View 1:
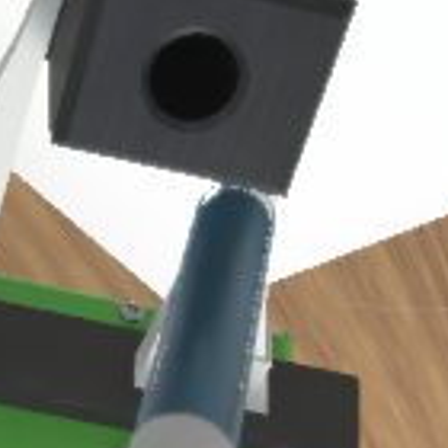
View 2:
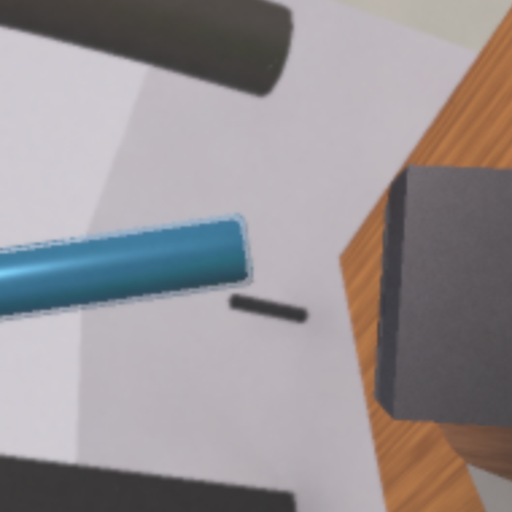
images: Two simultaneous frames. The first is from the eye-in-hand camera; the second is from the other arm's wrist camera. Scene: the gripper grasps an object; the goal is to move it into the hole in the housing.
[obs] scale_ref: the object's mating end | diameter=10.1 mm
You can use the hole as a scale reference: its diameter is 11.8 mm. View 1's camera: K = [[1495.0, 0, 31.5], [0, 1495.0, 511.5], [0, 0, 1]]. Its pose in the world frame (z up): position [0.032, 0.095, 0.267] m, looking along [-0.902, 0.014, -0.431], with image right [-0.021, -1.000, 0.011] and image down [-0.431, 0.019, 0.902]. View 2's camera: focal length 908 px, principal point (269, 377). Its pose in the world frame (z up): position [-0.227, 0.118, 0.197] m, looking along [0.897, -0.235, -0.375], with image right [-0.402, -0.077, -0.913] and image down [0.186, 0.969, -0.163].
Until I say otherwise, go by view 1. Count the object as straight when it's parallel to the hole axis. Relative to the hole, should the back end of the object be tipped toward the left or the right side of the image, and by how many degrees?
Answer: Toward the right side, 11 degrees

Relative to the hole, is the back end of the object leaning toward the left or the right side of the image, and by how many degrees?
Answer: Toward the left side, 11 degrees

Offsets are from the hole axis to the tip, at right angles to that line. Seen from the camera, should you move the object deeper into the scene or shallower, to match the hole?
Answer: Shallower

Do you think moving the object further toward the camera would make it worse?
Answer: No

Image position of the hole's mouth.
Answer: (194, 81)

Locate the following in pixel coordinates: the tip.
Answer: (235, 215)

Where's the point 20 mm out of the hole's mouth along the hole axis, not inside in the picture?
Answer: (209, 143)

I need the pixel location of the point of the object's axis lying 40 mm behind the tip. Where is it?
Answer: (196, 389)

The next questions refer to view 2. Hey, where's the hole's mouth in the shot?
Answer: (381, 304)

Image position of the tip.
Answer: (249, 248)

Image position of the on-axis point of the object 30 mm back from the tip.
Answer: (35, 280)

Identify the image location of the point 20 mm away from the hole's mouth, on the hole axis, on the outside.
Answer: (244, 298)

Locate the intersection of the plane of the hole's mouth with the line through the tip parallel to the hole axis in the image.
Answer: (386, 255)

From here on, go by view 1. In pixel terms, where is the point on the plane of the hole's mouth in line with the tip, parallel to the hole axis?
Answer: (220, 152)

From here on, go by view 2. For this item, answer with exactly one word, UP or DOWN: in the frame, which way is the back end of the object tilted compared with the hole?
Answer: DOWN

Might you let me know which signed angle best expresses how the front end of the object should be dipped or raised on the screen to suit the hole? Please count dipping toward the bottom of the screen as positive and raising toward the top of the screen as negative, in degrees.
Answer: +11°

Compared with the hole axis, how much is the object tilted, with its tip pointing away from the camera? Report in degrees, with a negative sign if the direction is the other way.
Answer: 4

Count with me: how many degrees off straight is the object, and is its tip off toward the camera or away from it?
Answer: 4 degrees, away from the camera.
